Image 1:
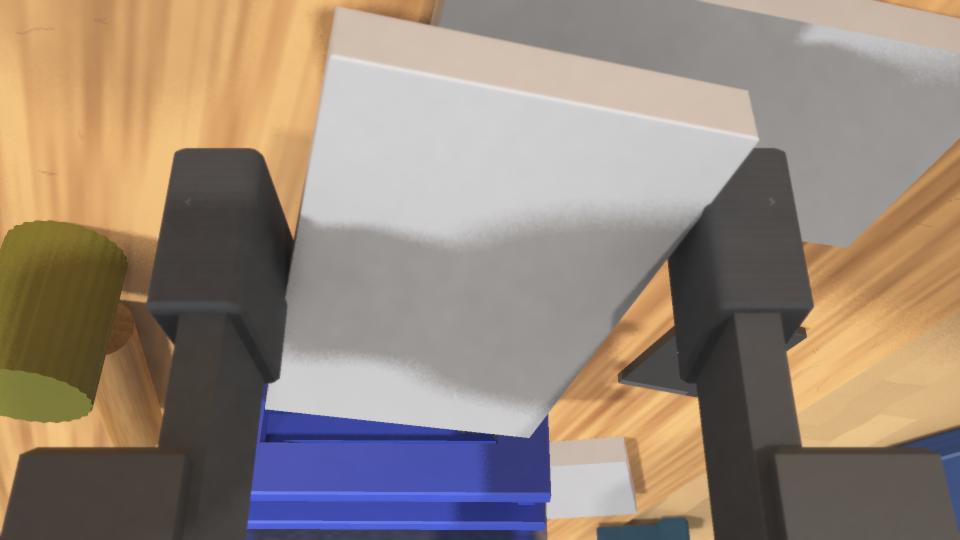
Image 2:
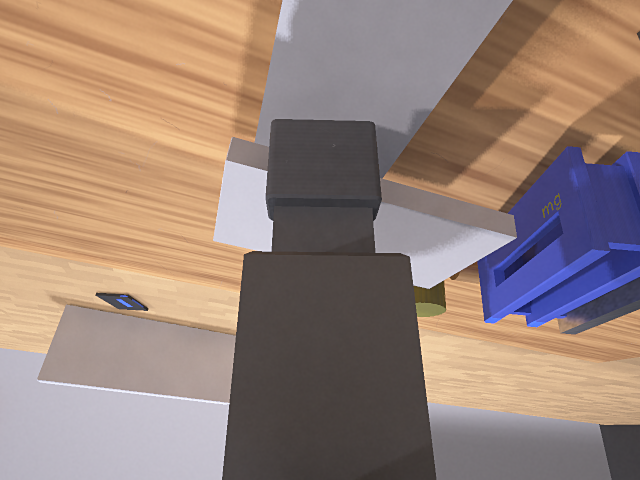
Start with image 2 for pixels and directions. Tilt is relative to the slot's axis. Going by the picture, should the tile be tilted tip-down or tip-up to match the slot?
tip-up
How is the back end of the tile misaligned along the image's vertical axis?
Tilted up
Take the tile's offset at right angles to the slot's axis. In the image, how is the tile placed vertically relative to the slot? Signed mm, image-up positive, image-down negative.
-2.3 mm
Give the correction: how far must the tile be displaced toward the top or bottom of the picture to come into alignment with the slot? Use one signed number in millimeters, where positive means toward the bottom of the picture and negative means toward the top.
-2.3 mm
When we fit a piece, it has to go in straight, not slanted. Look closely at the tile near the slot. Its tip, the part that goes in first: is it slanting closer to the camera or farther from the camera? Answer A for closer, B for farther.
B
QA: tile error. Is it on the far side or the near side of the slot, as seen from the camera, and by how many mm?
Near side, 7.4 mm
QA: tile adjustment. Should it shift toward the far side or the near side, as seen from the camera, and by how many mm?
Far side, 7.4 mm
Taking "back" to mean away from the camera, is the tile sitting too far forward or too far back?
too far forward
